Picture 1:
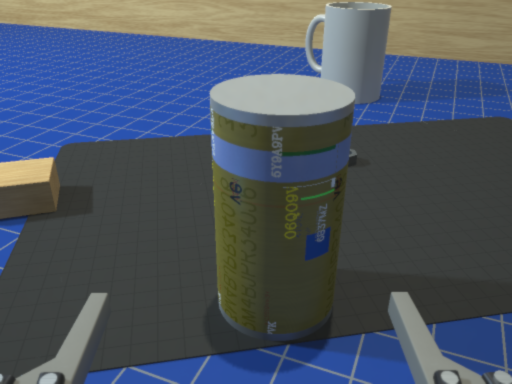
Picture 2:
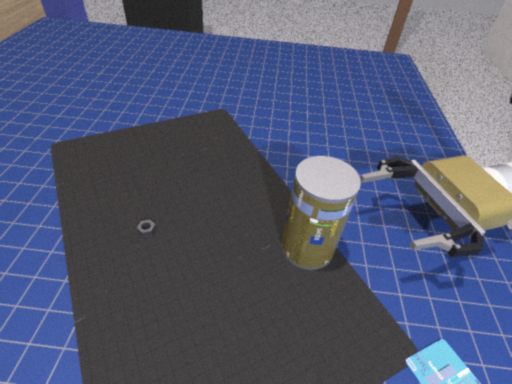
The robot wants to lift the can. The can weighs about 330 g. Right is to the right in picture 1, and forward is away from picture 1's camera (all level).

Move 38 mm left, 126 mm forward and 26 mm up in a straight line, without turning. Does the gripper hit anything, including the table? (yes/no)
yes
